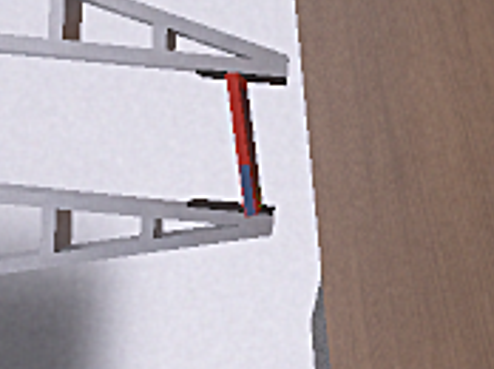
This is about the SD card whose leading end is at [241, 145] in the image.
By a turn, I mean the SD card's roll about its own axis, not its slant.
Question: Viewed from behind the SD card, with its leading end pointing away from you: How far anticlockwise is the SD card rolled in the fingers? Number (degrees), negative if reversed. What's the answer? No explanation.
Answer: -13
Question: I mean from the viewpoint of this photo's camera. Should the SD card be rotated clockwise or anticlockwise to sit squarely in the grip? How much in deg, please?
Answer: Clockwise, 13°
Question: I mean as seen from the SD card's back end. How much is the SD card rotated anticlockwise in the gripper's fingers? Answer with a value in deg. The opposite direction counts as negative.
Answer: -13
